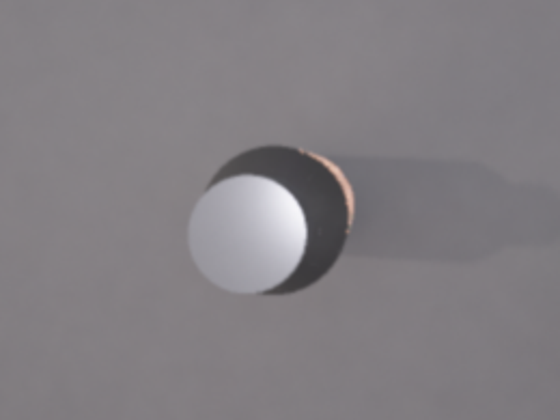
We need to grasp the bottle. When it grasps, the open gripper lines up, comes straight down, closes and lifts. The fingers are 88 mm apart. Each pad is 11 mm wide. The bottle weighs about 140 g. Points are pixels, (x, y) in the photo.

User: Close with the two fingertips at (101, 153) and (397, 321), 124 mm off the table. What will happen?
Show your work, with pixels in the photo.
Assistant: Way in: clear.
The fingers overlap it by 12 mm from their tips.
Width at the pads: 27 mm
Once gripped, the pads press on it head-on.
Weight: about 140 g
Center of mass: (289, 212), 3 mm horizontally from the middle of where it's gripped
The pads can hold that.
Answer: It's held firmly, and lifts cleanly.
